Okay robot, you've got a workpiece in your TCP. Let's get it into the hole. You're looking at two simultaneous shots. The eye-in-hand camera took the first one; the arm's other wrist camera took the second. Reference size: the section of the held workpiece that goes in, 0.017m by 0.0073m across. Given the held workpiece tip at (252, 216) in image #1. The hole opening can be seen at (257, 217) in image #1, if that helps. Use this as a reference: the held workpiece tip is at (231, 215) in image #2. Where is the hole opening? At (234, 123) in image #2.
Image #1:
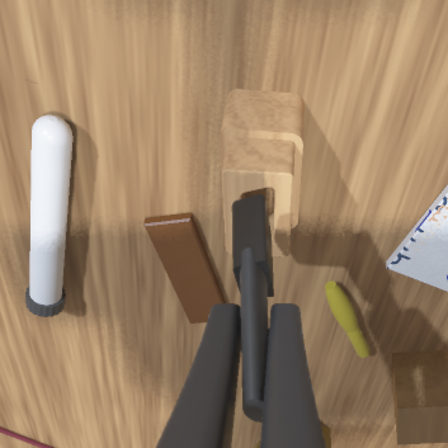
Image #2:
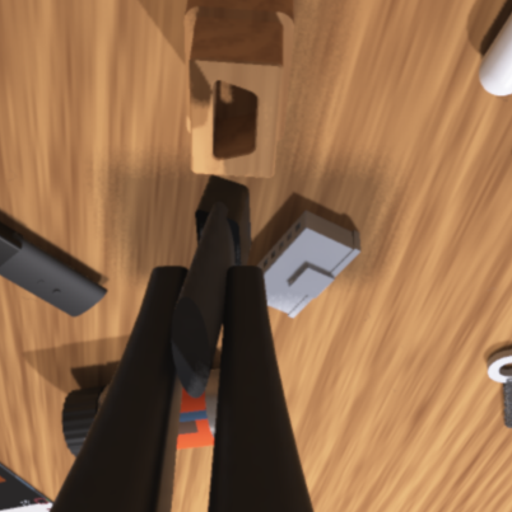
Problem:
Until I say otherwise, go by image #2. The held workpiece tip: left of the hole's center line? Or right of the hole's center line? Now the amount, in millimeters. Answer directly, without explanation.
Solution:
0.7 mm right

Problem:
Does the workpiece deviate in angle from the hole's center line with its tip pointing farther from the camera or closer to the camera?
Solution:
Farther

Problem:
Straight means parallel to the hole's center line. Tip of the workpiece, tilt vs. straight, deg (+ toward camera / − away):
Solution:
-17.8°

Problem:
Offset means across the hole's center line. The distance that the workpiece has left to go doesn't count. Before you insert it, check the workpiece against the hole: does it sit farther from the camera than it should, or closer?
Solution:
Farther

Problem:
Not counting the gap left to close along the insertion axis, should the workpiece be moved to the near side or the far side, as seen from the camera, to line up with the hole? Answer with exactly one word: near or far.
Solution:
near

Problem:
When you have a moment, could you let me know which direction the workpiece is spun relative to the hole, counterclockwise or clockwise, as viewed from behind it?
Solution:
Counterclockwise

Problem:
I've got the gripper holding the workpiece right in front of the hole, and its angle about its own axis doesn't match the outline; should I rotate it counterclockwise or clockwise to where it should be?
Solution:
Rotate it 6.0° clockwise.

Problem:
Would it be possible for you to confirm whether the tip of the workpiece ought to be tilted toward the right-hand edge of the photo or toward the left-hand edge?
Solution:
It ought to be tilted toward the left-hand edge.
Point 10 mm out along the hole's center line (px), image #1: (254, 243)
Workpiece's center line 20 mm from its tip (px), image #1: (254, 298)
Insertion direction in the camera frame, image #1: [0.01, -0.77, 0.64]
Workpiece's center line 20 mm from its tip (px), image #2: (216, 266)
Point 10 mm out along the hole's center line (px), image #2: (231, 157)
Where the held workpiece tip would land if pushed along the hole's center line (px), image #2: (234, 169)
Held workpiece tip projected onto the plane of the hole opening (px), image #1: (256, 179)
